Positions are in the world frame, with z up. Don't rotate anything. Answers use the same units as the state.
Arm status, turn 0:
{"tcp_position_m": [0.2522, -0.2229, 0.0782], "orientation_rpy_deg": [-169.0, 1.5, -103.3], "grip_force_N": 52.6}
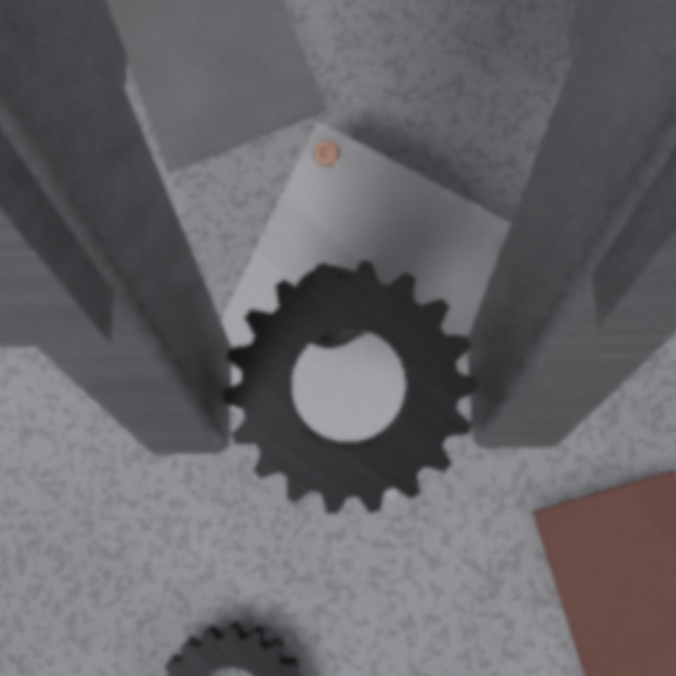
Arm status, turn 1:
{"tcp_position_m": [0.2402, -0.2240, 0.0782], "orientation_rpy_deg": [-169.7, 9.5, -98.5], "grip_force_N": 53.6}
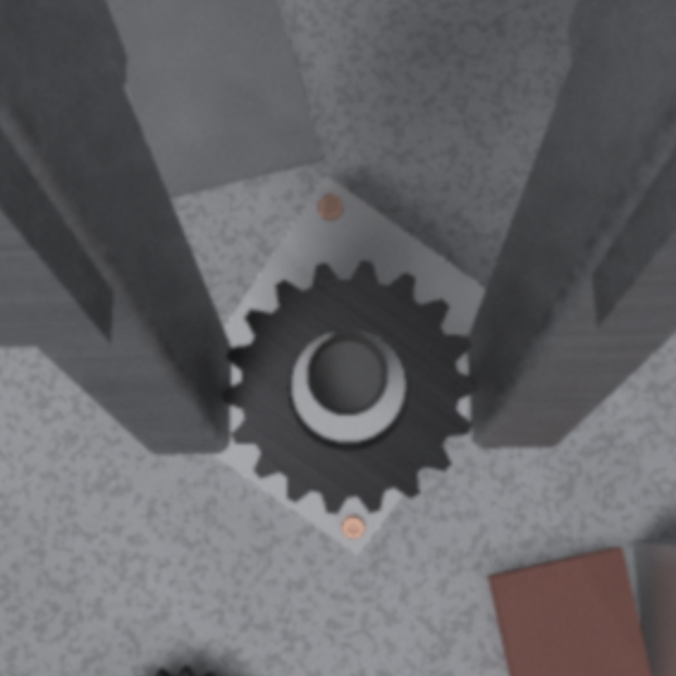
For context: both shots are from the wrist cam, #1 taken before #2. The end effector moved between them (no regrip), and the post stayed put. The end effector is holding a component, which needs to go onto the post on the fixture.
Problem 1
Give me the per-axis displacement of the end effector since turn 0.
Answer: [-0.0120, -0.0011, 0.0000]
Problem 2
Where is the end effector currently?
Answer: [0.2402, -0.2240, 0.0782]
